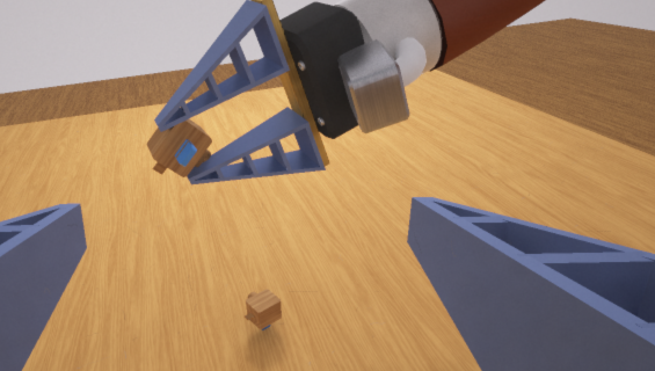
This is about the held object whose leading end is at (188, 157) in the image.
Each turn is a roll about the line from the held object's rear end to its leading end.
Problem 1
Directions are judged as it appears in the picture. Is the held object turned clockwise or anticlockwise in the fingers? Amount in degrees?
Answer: Anticlockwise, 26°
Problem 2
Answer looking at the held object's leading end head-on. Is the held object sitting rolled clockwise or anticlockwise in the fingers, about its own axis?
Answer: Anticlockwise
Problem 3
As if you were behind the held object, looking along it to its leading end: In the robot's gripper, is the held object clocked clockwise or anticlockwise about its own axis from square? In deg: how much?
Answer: Clockwise, 26°
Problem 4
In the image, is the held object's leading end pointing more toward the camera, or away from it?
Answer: Toward
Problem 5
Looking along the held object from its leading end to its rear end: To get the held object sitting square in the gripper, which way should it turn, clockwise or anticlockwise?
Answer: Clockwise
